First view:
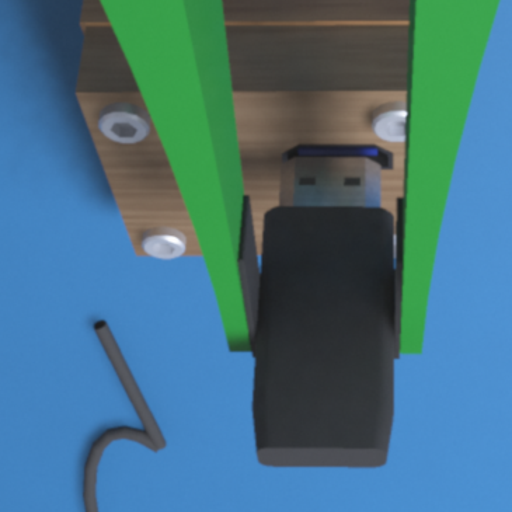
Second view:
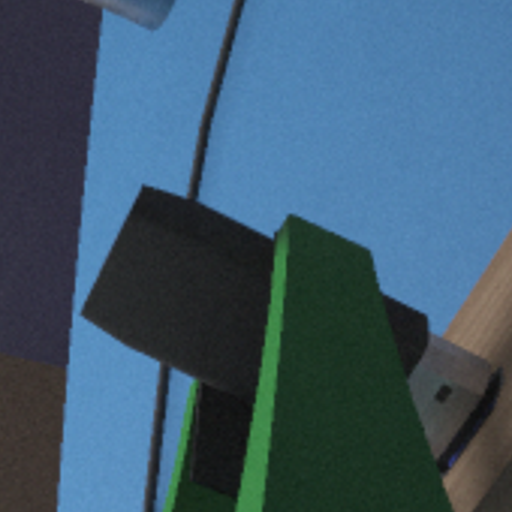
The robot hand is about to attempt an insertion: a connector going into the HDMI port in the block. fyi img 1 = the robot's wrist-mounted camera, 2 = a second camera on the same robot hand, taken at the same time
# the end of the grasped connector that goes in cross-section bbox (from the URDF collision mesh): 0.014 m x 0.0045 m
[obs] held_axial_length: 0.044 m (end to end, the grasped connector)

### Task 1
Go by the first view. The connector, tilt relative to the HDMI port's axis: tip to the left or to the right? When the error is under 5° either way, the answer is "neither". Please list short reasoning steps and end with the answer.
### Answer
Tip at (331, 165)
30 mm back along its center line: (325, 357)
If it were straight, that would be at (325, 357)
The difference has a component of 0.0 px to the left
At about 7.76 px/mm, that's 0.0 / 7.76 = 0.0 mm
Its back end leans asin(0.0 / 30) = 0° that way
=> neither

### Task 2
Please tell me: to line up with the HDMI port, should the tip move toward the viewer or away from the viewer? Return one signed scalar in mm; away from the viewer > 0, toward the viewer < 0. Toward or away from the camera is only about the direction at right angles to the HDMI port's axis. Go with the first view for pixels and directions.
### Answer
0.0

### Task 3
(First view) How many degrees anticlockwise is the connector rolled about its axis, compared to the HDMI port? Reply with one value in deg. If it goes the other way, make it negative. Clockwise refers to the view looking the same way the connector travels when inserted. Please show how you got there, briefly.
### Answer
Across its tip, its midline runs from (281, 164) to (380, 165)
Matched to the HDMI port, that would run from (281, 165) to (380, 165)
So it's rolled about 1° clockwise
=> -1
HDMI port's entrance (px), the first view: (337, 156)
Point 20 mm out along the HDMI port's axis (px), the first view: (334, 279)
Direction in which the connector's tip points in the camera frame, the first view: [0.01, -0.88, 0.48]
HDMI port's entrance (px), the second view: (467, 428)
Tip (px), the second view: (460, 418)
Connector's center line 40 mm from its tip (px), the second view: (142, 265)
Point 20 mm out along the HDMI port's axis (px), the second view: (313, 355)
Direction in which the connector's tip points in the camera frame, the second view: [0.89, 0.44, 0.14]
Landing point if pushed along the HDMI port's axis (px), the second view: (471, 423)
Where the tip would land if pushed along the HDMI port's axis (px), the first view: (331, 156)

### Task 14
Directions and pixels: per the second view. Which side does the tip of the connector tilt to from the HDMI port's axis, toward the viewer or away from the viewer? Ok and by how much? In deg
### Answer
0°
